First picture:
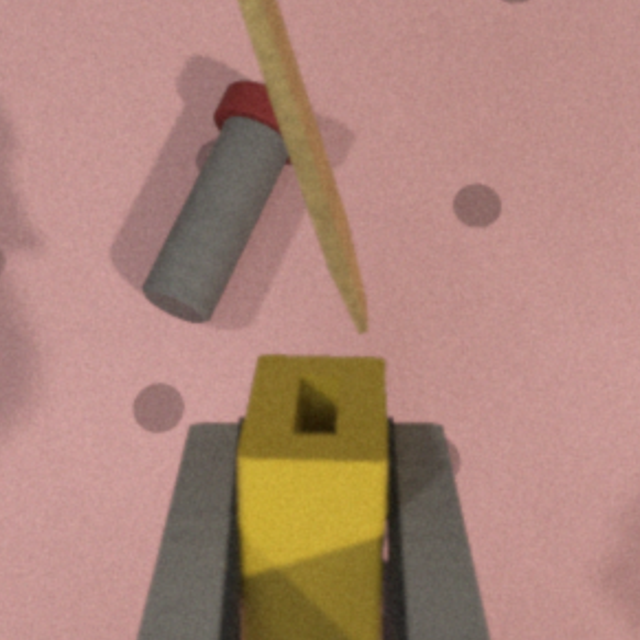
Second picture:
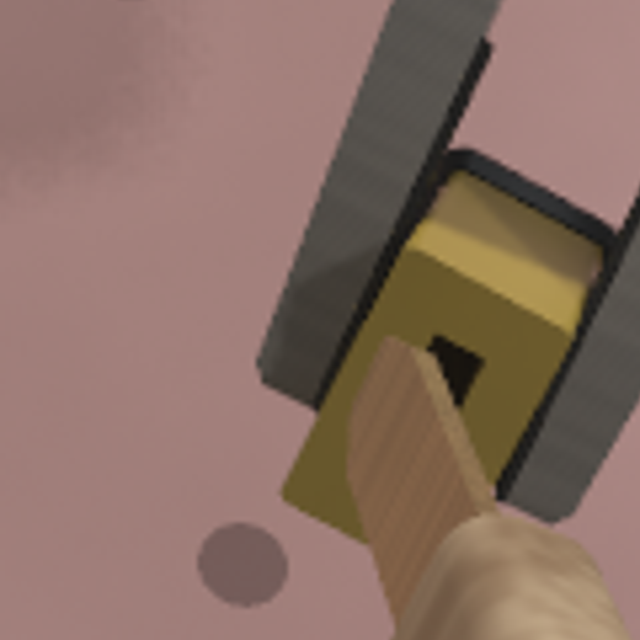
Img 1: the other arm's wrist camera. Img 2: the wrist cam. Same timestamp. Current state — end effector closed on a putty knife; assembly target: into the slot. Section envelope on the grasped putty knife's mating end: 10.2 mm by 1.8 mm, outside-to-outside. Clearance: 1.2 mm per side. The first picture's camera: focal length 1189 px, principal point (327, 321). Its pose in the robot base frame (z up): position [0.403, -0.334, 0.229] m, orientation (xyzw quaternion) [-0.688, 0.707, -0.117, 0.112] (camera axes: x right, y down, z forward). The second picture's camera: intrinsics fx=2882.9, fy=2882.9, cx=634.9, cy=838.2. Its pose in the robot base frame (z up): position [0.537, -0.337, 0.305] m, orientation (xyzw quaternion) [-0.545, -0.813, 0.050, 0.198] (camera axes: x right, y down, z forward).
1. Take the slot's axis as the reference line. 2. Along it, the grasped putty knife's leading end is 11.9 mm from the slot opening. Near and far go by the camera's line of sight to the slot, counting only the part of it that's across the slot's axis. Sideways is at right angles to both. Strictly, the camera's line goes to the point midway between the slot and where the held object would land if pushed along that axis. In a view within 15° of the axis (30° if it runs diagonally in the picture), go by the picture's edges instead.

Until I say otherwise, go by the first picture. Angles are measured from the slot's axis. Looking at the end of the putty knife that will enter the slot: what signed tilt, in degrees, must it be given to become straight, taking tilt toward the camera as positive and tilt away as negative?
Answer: 2°

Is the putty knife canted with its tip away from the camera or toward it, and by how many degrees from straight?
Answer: Tip away from the camera, 2°

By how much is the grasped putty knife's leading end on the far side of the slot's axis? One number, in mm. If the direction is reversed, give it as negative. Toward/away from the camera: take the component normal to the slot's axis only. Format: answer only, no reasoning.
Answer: -5.4

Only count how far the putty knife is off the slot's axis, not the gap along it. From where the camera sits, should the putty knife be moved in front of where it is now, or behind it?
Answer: behind

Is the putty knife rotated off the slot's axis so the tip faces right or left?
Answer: right

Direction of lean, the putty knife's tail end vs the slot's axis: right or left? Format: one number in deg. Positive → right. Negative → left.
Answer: -18

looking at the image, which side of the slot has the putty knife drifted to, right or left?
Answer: right

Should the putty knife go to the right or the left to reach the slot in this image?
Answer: The left
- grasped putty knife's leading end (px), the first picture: (363, 318)
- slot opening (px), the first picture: (317, 403)
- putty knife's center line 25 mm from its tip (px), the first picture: (279, 64)
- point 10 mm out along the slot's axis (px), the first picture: (317, 313)
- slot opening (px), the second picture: (423, 418)
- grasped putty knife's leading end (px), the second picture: (374, 373)
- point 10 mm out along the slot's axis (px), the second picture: (402, 458)
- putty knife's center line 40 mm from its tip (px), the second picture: (466, 624)
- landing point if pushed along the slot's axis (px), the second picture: (400, 328)
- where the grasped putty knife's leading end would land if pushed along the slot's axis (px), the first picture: (360, 430)
